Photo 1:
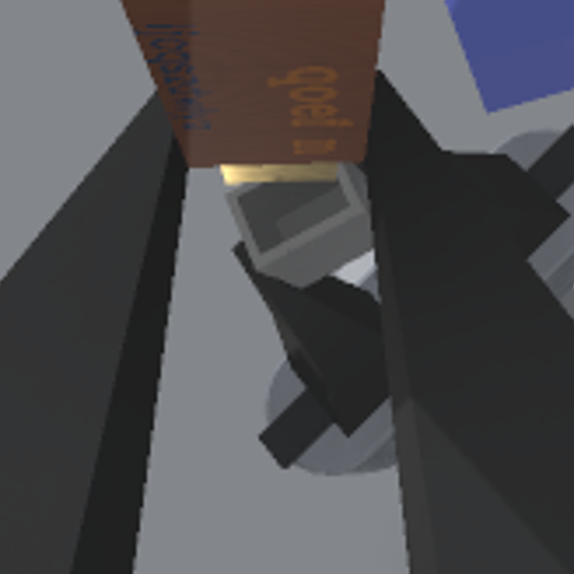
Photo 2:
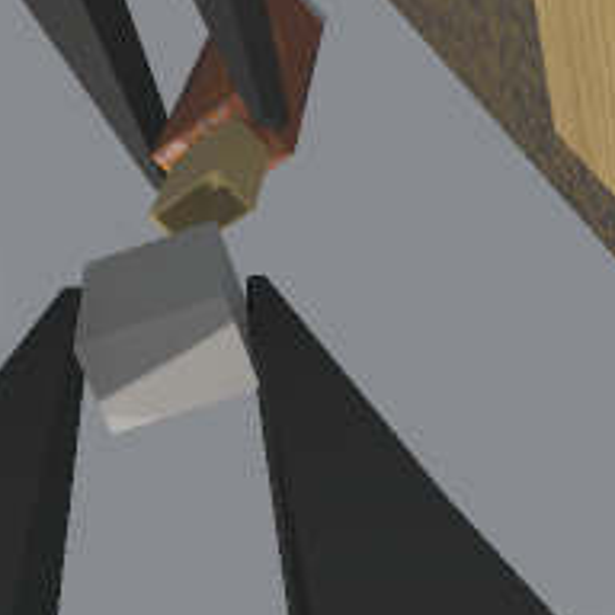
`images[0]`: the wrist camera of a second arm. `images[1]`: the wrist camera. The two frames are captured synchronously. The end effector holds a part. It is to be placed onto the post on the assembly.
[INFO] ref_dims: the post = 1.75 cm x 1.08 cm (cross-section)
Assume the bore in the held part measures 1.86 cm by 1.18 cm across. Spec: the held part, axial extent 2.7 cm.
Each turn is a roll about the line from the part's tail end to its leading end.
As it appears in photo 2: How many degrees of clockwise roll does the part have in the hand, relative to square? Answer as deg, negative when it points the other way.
-16.6
